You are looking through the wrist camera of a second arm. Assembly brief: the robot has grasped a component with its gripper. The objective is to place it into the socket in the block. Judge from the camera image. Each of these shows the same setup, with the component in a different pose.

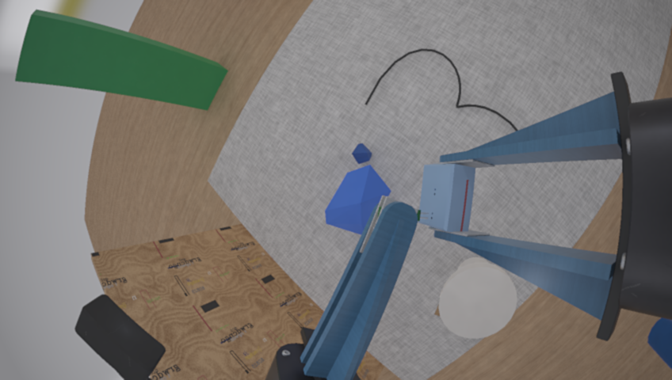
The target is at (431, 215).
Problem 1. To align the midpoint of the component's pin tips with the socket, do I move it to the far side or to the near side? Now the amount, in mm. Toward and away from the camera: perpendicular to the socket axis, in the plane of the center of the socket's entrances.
0.0 mm
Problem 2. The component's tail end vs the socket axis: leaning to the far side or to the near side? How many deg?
0 deg
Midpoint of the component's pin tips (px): (428, 215)

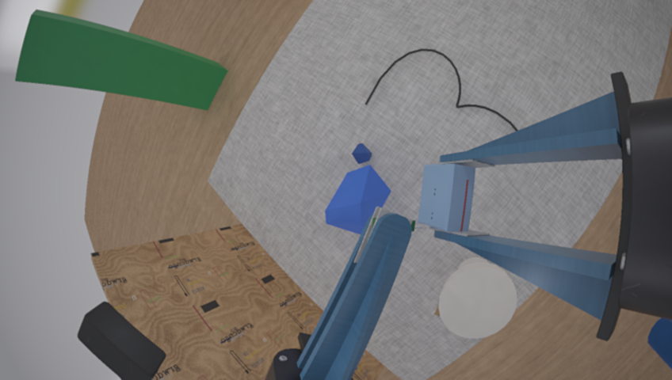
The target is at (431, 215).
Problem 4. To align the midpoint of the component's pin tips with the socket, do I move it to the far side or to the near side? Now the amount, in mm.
Near side, 2.3 mm
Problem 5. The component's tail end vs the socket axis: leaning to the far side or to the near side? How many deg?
Far side, 2 deg
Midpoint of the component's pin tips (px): (422, 225)

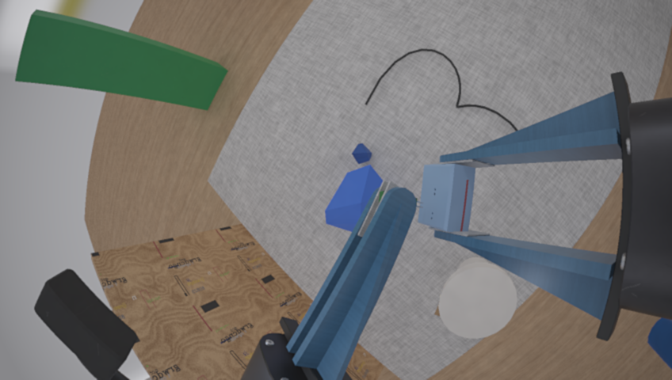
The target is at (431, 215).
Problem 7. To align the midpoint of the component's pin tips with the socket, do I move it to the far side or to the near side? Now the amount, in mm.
Near side, 6.0 mm
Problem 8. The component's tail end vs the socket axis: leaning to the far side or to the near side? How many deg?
Near side, 10 deg
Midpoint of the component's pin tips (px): (422, 205)

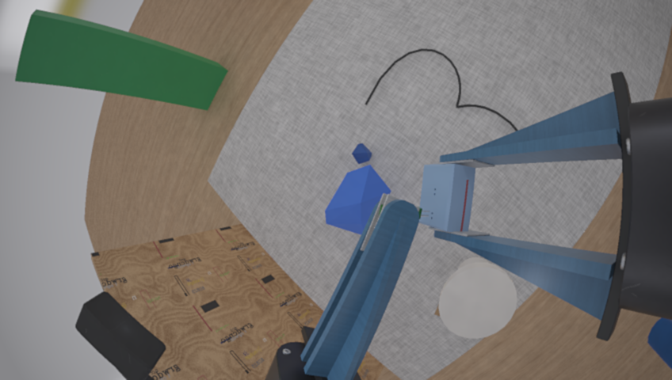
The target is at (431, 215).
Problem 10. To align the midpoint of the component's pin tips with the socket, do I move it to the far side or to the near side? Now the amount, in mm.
Far side, 0.1 mm
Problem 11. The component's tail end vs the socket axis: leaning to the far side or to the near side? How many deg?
Near side, 1 deg
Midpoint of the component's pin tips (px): (428, 213)

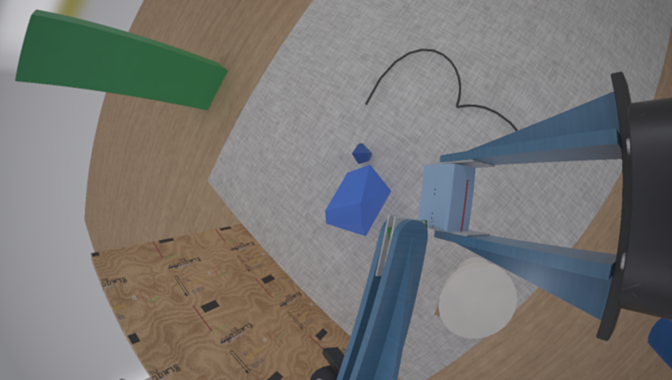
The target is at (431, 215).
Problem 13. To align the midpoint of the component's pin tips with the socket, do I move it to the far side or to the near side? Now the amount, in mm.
Far side, 2.7 mm
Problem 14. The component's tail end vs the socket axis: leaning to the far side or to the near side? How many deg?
Near side, 7 deg
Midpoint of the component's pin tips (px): (433, 223)

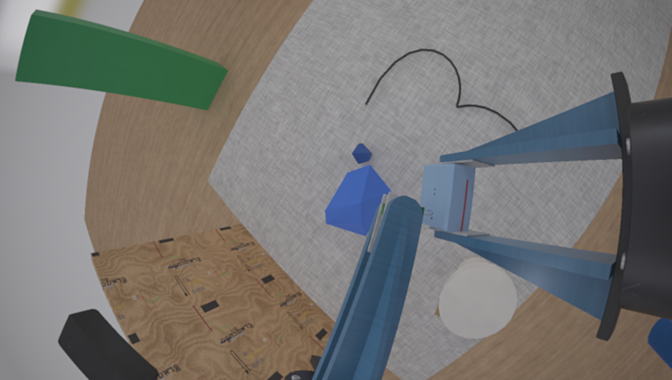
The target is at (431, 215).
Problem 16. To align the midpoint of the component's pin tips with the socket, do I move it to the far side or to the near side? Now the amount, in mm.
Far side, 0.2 mm
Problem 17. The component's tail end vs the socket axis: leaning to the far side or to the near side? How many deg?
0 deg
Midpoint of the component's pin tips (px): (431, 212)
